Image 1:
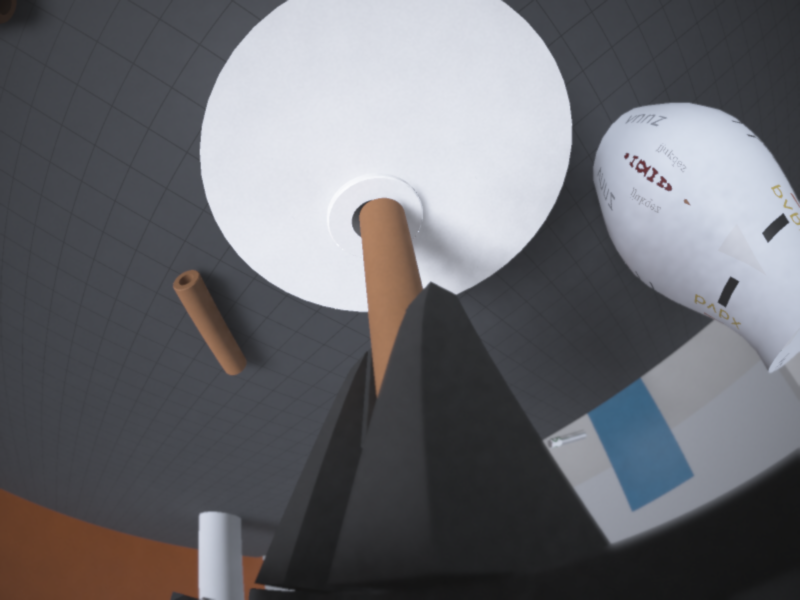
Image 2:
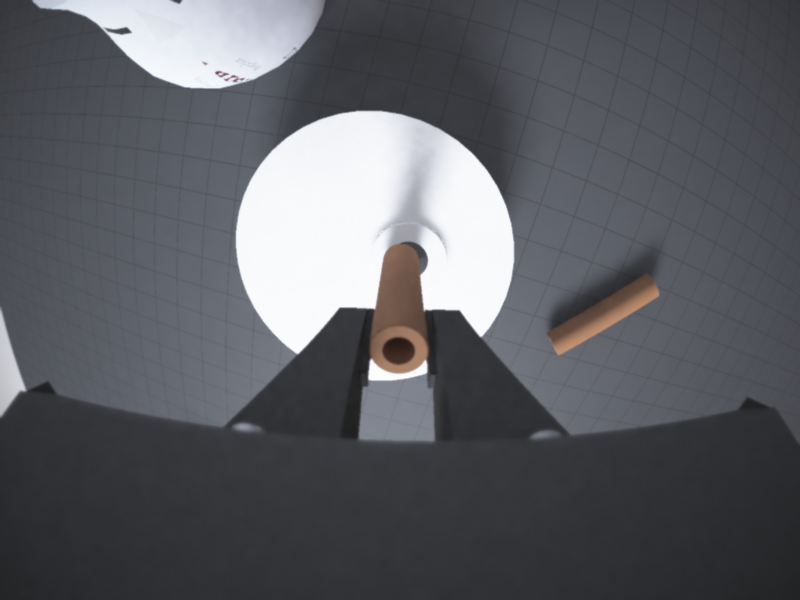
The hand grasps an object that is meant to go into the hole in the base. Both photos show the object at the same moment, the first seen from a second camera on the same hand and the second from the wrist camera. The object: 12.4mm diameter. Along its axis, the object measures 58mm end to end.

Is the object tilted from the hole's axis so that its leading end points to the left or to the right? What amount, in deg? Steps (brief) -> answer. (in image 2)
Leading end at [400, 261]
50 mm back along its center line: [399, 333]
If it were straight, that would be at [379, 331]
The difference has a component of 19.6 px to the right
At about 4.48 px/mm, that's 19.6 / 4.48 = 4.4 mm
Its back end leans asin(4.4 / 50) = 5° that way, so its leading end points to the left
So: 5° left
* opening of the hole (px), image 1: [376, 220]
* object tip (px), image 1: [382, 216]
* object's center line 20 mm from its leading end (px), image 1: [390, 266]
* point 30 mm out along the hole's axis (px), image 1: [394, 292]
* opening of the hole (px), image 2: [408, 260]
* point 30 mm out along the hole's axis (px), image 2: [400, 294]
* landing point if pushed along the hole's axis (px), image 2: [401, 259]
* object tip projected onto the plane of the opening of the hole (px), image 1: [381, 213]

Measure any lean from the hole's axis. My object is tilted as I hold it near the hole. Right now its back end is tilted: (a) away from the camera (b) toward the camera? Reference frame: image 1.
a

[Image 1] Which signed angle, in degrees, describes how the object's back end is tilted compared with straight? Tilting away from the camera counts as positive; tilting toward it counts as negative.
+3°
